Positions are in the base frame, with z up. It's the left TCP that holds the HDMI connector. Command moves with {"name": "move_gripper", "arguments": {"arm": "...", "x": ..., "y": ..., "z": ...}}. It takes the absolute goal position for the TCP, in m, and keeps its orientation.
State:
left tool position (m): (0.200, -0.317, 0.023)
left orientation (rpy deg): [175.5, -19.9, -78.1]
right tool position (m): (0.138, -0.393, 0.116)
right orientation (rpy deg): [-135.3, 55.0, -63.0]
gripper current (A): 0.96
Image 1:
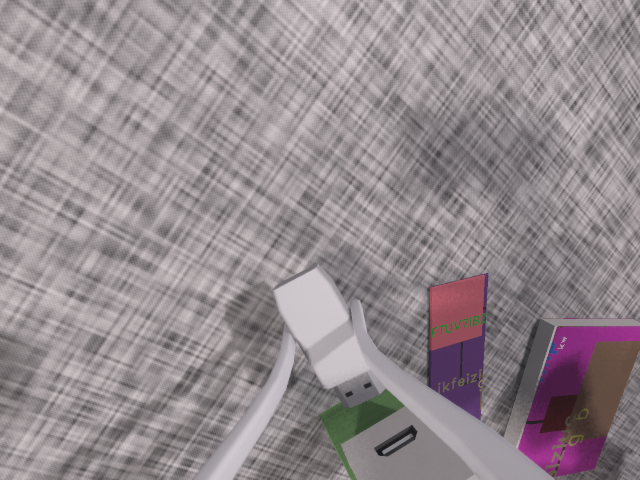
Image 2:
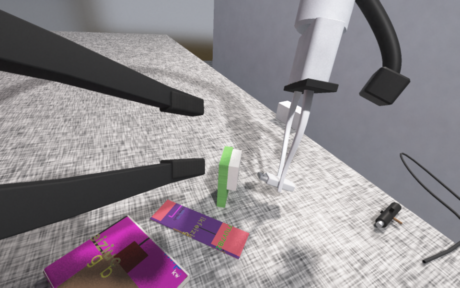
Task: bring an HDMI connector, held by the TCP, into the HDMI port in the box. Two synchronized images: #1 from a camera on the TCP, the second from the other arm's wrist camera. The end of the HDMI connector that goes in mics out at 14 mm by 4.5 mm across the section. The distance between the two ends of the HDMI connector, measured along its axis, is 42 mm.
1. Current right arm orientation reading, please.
[-135.3, 55.0, -63.0]
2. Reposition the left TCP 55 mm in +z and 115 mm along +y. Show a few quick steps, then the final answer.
Now at (0.200, -0.317, 0.023)
Move by (0.000, 0.115, 0.055)
x: 0.200 + 0.000 = 0.200
y: -0.317 + 0.115 = -0.202
z: 0.023 + 0.055 = 0.078
Answer: {"name": "move_gripper", "arguments": {"arm": "left", "x": 0.200, "y": -0.202, "z": 0.078}}
